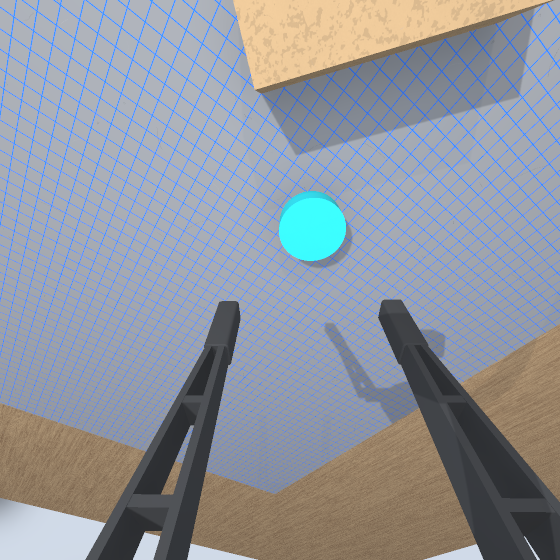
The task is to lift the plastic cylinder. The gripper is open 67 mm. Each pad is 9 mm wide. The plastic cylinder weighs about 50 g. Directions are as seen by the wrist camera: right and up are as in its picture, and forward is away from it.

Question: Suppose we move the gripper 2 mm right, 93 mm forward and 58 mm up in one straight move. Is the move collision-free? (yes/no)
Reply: yes
